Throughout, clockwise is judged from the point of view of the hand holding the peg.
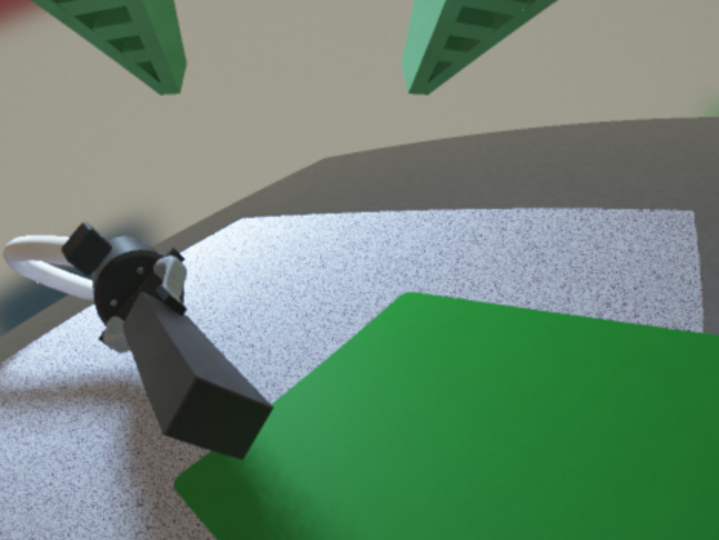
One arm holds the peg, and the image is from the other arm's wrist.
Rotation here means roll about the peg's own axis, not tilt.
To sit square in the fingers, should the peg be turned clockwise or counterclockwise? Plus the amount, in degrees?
counterclockwise, 11 degrees
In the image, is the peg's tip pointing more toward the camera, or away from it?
toward
